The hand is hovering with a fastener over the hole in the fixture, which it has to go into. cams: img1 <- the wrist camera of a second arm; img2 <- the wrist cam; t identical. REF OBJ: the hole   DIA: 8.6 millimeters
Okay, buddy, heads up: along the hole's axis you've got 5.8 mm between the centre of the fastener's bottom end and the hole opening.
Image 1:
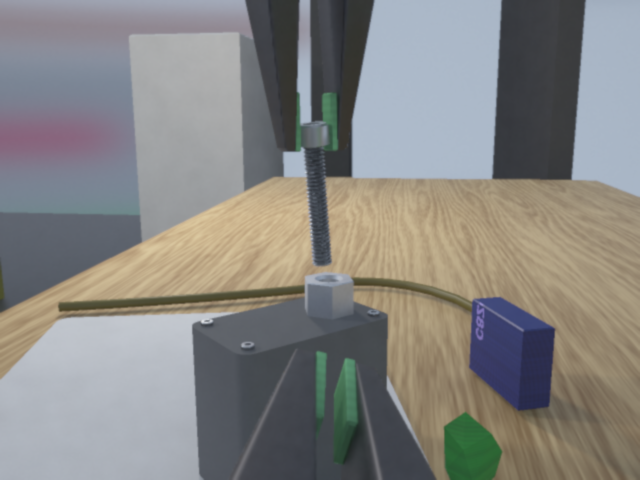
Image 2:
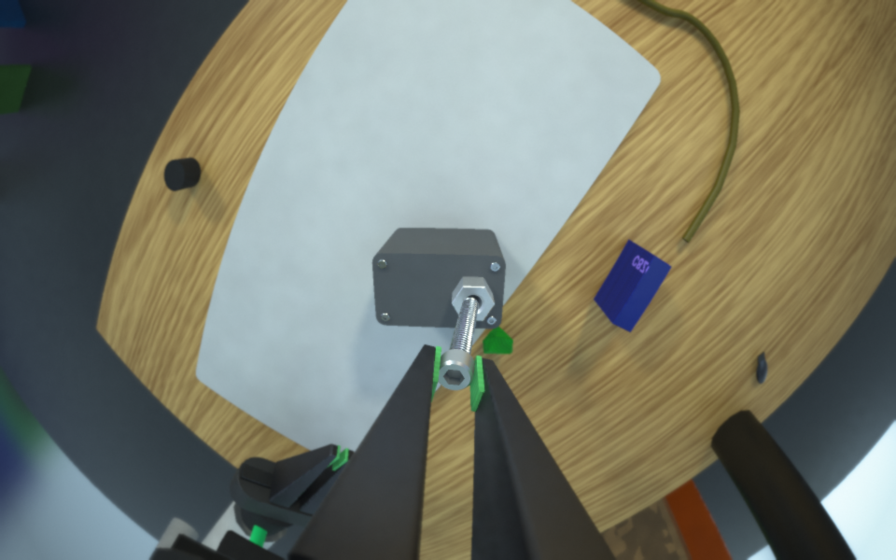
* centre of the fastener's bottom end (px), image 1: (322, 263)
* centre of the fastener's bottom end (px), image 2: (470, 305)

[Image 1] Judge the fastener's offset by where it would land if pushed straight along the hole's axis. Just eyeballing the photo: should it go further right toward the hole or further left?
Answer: It should go further right.

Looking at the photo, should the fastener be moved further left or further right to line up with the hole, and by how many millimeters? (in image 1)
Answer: Further right, 2.5 mm
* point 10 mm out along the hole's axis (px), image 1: (328, 253)
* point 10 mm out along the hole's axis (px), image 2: (473, 313)
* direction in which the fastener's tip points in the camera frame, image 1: [0.07, 0.95, 0.29]
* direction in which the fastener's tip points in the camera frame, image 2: [0.15, -0.39, 0.91]
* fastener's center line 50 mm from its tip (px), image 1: (312, 135)
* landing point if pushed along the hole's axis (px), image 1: (322, 277)
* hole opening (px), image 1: (328, 278)

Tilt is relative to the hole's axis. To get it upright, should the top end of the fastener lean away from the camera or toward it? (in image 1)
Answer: away

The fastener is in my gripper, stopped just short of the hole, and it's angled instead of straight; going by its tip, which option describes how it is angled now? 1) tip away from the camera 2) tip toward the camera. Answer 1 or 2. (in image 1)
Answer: 1

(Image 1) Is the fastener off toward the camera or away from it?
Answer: away

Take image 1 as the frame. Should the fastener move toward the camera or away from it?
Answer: toward
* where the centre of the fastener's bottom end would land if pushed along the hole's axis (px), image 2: (470, 299)
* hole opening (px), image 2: (473, 304)

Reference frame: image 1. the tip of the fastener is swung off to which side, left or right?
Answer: right

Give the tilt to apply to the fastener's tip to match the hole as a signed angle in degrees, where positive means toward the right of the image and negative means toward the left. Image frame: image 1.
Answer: -4°
